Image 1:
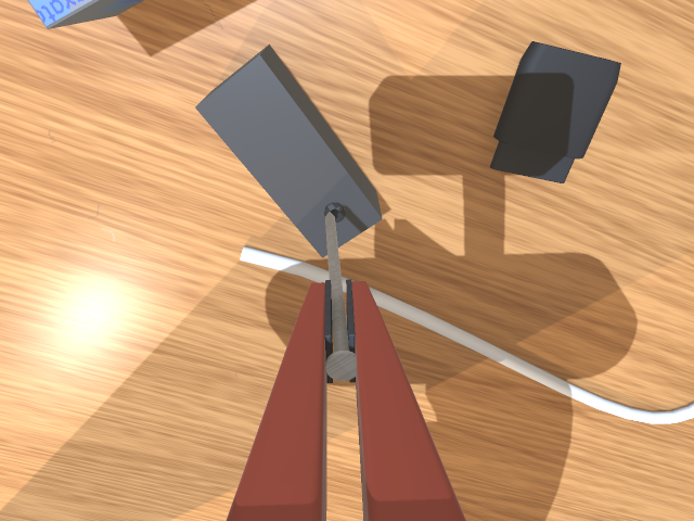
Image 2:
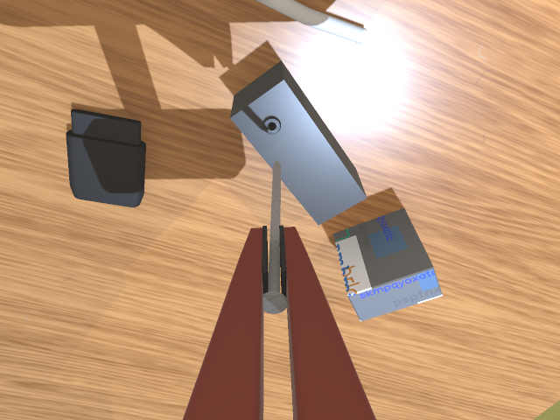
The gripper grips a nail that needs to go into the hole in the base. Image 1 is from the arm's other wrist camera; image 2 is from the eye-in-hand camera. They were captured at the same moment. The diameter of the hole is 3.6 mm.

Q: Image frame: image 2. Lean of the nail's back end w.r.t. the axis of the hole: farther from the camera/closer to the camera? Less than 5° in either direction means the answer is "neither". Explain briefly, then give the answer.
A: Tip at [277, 160]
50 mm back along its center line: [274, 245]
If it were straight, that would be at [281, 245]
The difference has a component of 0.0 px closer to the camera
At about 2.8 px/mm, that's 0.0 / 2.8 = 0.0 mm
Its back end leans asin(0.0 / 50) = 0° that way
Answer: neither

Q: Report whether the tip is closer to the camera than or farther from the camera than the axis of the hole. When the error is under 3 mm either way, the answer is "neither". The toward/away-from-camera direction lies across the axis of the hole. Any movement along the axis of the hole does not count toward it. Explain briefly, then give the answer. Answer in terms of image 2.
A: Image 2: tip at [277, 160], hole at [272, 126]
Image 1: tip at [329, 212], hole at [334, 213]
Let g be the gap along the axis, d the offset away from image 2's camera, and s the offset to the right in image 2
s ≈ 1.3 mm
In image 2 it looks 12.6 mm out along the axis: 0.39 g + 0.92 d - 0.01 s = 12.6
In image 1 it looks -0.5 mm out along the axis: 0.41 g - 0.91 d + 0.03 s = -0.5
Solving: g = 15.0 mm, d = 7.4 mm
Answer: Farther

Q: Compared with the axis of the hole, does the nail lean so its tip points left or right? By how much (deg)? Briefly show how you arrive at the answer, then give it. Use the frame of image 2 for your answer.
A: Tip at [277, 160]
50 mm back along its center line: [274, 245]
If it were straight, that would be at [281, 245]
The difference has a component of 6.9 px left
At about 3.62 px/mm, that's 6.9 / 3.62 = 1.9 mm
Its back end leans asin(1.9 / 50) = 2° that way, so its tip points right
Answer: Right, 2°
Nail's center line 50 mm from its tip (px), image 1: [337, 303]
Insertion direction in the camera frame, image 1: [-0.03, -0.49, 0.87]
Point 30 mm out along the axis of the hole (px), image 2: [273, 162]
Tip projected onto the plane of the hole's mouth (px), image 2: [276, 143]
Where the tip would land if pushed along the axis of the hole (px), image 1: [329, 194]

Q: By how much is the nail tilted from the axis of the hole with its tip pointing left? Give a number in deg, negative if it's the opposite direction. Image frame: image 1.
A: 2
